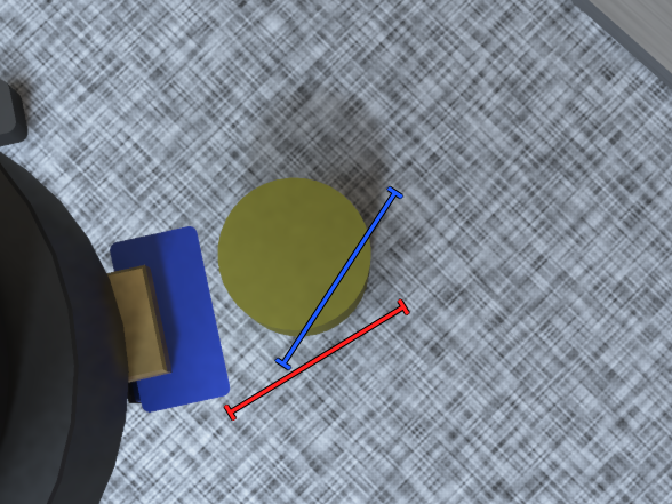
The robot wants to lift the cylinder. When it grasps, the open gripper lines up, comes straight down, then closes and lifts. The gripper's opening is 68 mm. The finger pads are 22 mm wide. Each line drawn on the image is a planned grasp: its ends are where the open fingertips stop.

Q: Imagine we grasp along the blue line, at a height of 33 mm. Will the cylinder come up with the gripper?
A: Yes.
